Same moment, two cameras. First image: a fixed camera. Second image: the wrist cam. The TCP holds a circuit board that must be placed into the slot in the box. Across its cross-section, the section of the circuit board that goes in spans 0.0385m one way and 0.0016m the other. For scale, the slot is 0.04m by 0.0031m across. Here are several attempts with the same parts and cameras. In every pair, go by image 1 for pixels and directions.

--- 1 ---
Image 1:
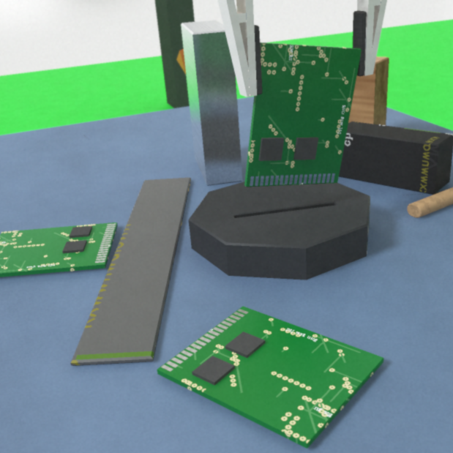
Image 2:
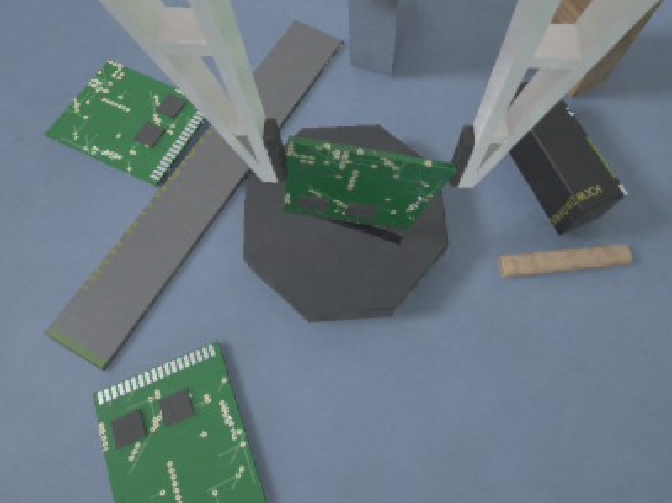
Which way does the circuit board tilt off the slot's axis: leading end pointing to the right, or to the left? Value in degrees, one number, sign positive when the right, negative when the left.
-9.2
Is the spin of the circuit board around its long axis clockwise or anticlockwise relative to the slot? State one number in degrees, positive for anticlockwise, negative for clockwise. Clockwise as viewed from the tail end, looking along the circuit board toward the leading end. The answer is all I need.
13.2
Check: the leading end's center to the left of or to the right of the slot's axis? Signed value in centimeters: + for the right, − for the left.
0.29
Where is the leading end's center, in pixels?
(292, 184)

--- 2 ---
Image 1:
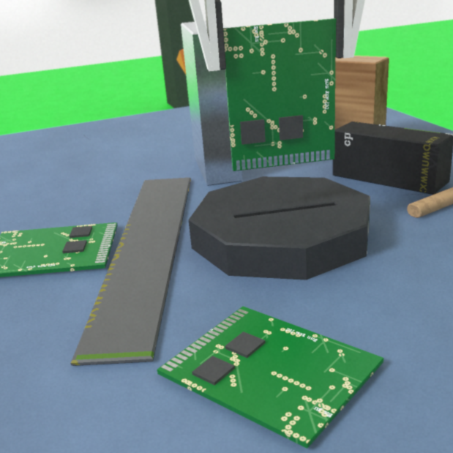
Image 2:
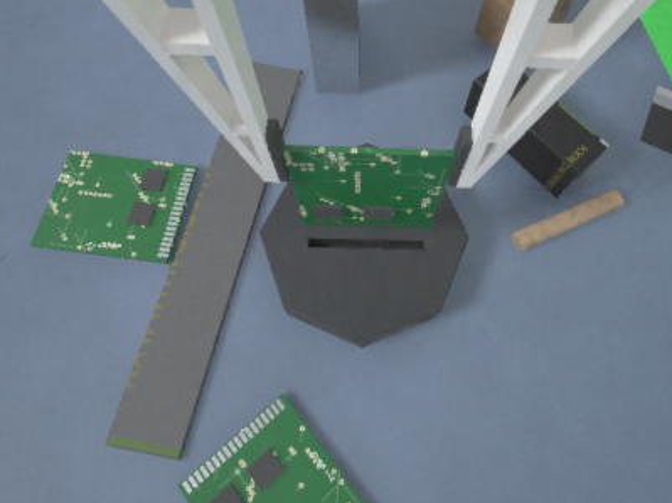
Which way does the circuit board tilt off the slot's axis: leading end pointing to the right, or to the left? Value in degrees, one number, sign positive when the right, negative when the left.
0.0
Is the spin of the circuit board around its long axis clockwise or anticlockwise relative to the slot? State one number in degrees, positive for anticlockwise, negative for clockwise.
0.0
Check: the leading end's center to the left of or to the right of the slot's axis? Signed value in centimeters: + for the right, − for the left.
0.00
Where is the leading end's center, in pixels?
(283, 164)

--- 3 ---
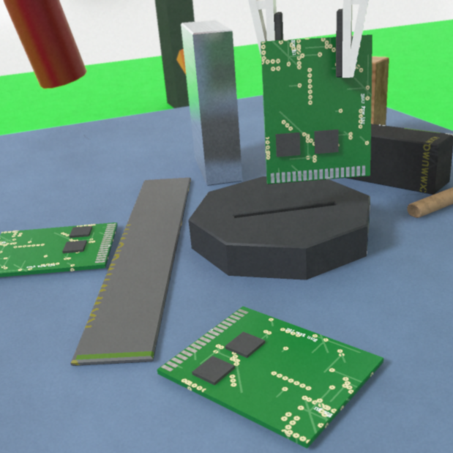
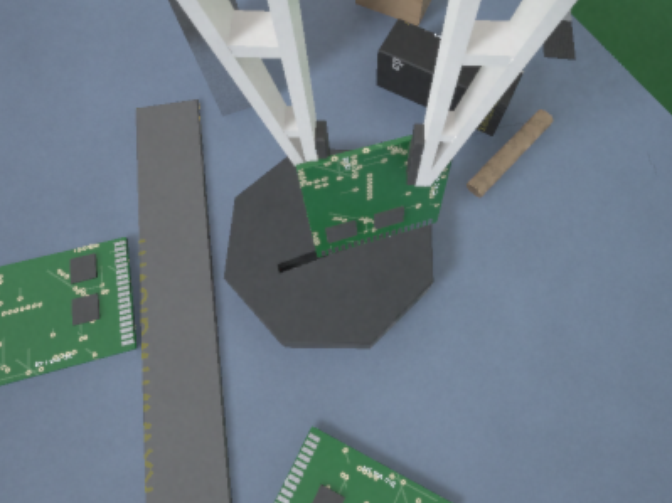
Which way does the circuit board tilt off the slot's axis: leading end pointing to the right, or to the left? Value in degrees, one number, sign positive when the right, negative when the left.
0.5
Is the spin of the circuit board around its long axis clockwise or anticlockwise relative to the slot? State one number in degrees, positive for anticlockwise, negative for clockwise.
-3.6
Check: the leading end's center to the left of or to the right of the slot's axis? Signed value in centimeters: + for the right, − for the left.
1.27
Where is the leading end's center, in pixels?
(318, 179)

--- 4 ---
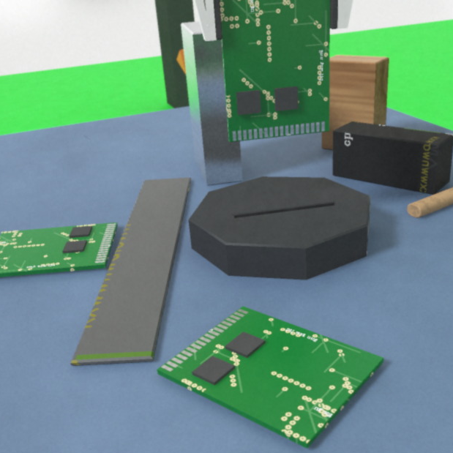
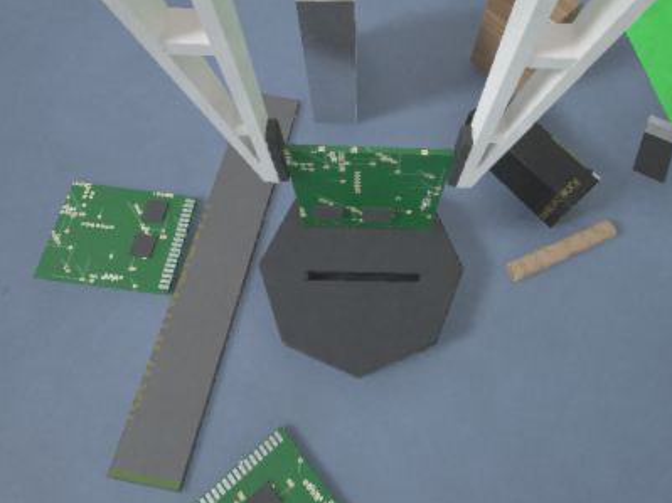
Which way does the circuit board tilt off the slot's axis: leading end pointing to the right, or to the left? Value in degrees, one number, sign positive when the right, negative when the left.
0.0
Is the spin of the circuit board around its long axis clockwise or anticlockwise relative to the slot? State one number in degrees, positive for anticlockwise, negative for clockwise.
0.0
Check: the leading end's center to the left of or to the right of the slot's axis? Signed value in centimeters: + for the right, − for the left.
-0.13
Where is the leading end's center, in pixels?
(279, 136)

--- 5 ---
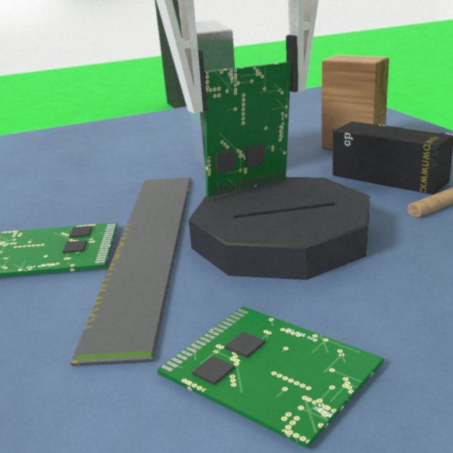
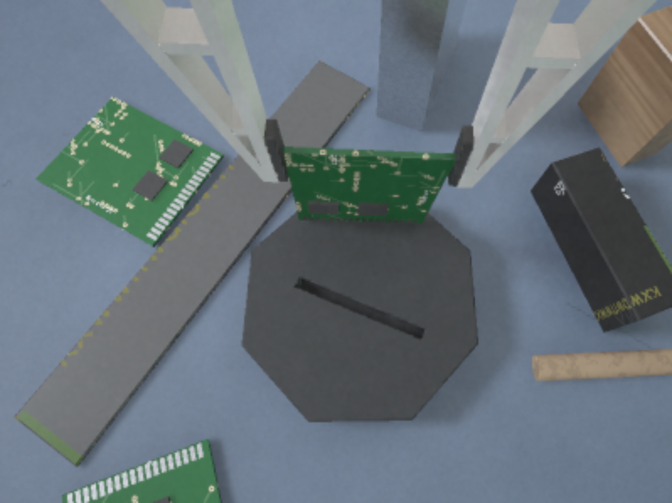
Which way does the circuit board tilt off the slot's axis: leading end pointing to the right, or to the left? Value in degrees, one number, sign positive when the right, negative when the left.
-4.0
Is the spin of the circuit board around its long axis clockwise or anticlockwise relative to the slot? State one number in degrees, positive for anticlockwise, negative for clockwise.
22.0
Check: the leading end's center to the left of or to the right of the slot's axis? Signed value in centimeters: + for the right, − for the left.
-1.48
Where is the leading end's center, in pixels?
(247, 187)

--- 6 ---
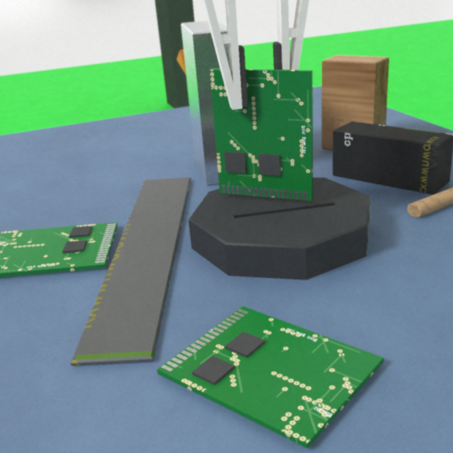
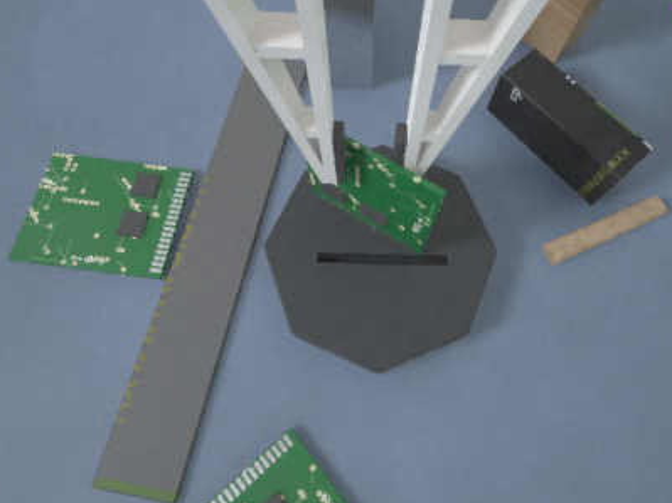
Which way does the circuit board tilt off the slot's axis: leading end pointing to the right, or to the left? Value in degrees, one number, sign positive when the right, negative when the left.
-0.4
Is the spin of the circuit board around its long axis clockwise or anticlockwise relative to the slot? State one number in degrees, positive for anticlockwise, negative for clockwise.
-29.9
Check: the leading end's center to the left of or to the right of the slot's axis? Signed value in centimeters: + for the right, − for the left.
-0.77
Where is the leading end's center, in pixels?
(265, 196)
